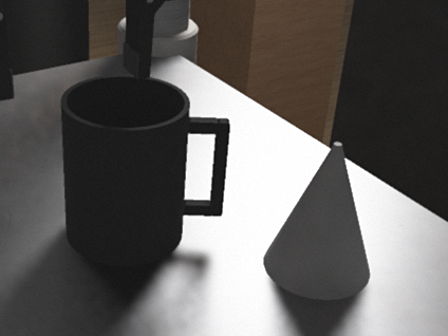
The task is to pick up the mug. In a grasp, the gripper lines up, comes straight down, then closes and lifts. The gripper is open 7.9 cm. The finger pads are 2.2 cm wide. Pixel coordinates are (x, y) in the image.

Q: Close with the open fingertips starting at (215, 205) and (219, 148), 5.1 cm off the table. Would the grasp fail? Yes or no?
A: No
